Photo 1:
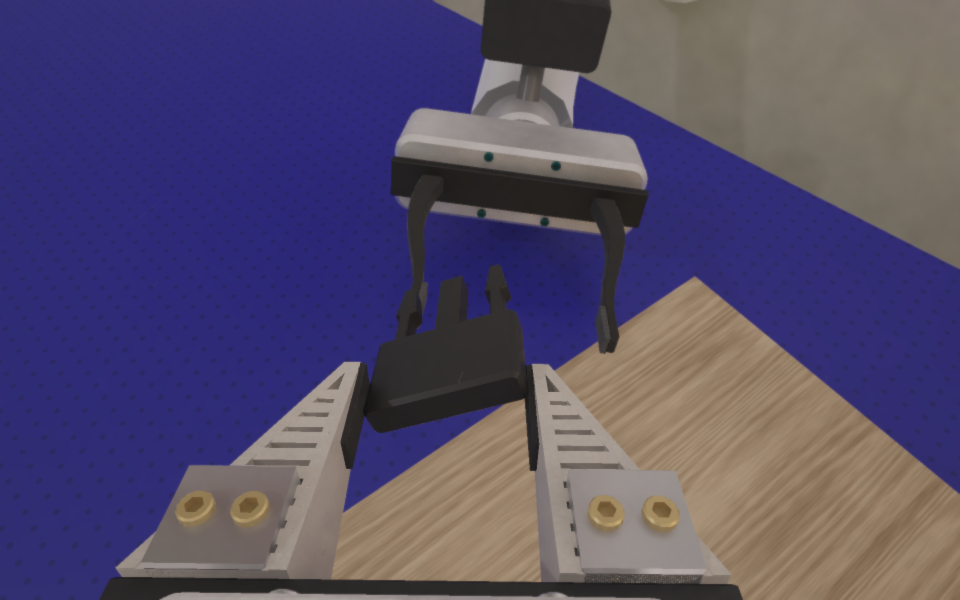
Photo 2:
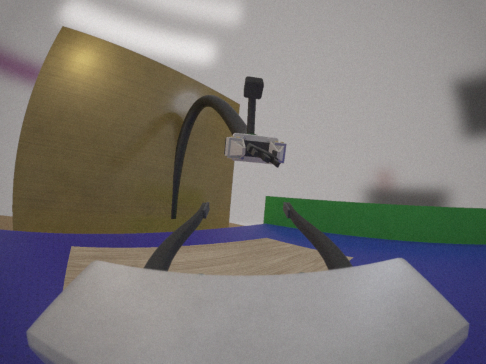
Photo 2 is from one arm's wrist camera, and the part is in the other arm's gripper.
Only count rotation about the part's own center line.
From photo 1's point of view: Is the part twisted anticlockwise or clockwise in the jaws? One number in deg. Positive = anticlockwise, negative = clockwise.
19
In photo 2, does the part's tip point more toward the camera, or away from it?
toward
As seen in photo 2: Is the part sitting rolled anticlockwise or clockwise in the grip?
clockwise
